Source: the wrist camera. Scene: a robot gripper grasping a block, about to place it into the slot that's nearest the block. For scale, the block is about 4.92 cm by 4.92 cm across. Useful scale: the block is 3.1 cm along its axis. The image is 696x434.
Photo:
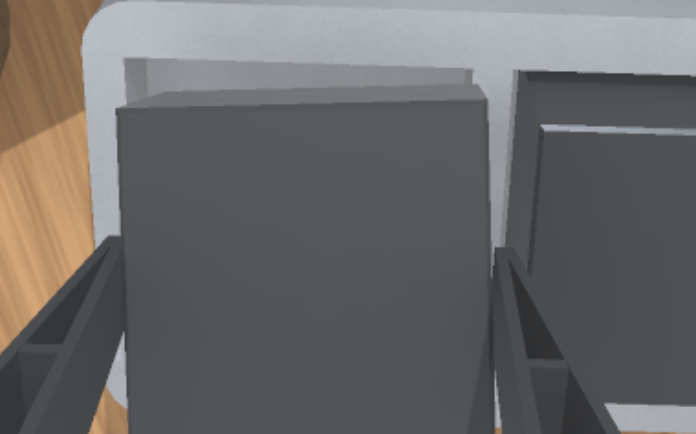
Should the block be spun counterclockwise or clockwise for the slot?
Clockwise
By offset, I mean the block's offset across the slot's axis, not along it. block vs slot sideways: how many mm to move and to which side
5 mm, left
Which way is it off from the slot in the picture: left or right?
Right
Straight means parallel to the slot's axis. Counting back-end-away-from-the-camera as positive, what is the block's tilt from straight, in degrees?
-18.3 degrees
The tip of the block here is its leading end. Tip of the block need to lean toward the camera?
Yes
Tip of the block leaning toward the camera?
No
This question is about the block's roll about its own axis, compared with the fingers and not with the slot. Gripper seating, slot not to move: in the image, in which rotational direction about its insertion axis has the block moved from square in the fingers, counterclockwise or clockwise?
Counterclockwise
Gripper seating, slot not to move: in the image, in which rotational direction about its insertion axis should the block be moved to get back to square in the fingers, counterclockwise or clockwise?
Clockwise
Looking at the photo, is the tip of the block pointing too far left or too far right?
It's pointing too far right.
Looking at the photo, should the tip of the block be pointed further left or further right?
It should be pointed further left.
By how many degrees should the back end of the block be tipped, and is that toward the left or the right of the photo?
3.9°, toward the right.
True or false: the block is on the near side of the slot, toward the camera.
True
